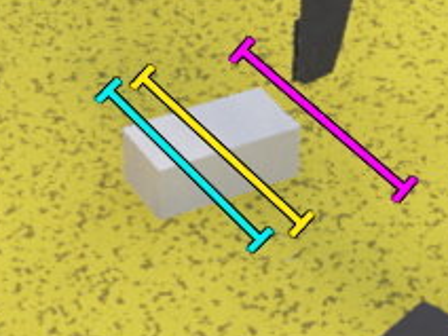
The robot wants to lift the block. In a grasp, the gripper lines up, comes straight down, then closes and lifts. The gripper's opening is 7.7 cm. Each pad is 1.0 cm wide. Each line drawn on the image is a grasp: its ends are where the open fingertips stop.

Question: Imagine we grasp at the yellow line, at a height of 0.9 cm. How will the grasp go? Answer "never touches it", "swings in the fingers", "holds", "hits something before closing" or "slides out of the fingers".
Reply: holds
